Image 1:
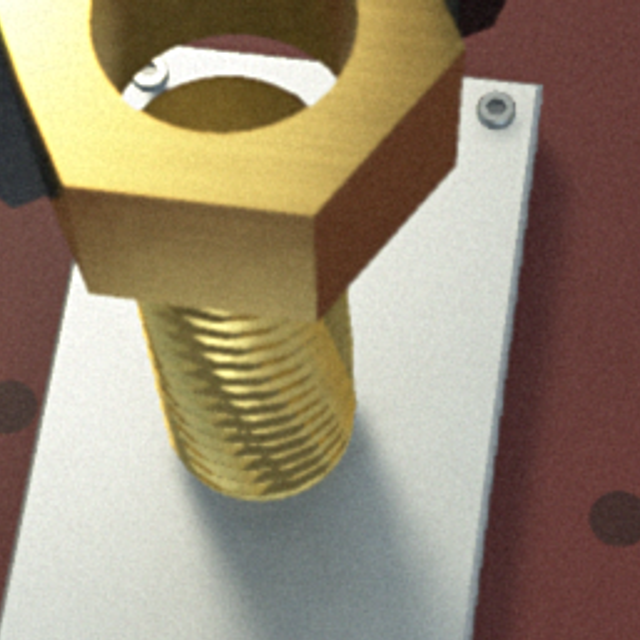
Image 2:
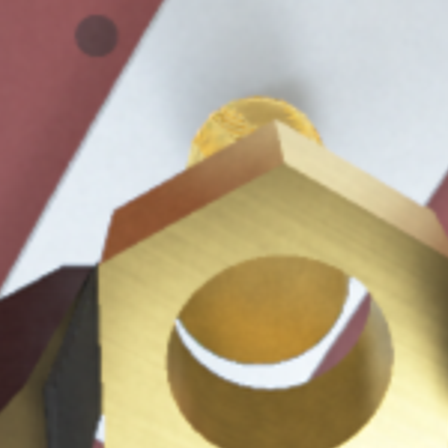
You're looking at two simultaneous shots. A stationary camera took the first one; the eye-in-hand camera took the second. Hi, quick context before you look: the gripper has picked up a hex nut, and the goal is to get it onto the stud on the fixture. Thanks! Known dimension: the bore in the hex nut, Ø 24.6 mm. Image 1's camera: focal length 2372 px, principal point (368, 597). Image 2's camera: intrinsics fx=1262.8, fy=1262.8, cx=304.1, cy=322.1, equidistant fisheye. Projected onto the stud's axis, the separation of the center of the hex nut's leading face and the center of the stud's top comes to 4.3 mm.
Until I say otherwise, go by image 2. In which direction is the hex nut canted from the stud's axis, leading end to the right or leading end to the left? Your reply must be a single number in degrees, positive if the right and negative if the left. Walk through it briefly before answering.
Leading end at (271, 296)
20 mm back along its center line: (280, 361)
If it were straight, that would be at (274, 362)
The difference has a component of 6.0 px to the right
At about 9.28 px/mm, that's 6.0 / 9.28 = 0.6 mm
Its rear end leans asin(0.6 / 20) = 2° that way, so its leading end points to the left
Answer: -2
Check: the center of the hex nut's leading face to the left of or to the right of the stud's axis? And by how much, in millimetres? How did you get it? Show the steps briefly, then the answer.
Leading end at (271, 296), stud at (258, 284)
Gap along the axis ≈ 4.3 mm
Pushed straight on, it lands at (271, 283)
Its miss has a component of 13.1 px to the right
Scale that way ≈ 7.96 px/mm
Offset = 13.1 / 7.96 = 1.6 mm
Answer: Right, 1.6 mm
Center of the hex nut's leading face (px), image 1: (234, 139)
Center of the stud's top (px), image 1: (222, 169)
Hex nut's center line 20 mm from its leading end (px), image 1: (223, 20)
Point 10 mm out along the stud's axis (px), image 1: (214, 115)
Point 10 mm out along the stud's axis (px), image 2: (258, 314)
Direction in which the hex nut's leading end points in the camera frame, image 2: [-0.07, -0.37, 0.93]
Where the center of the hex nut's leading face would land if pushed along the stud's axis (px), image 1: (237, 162)
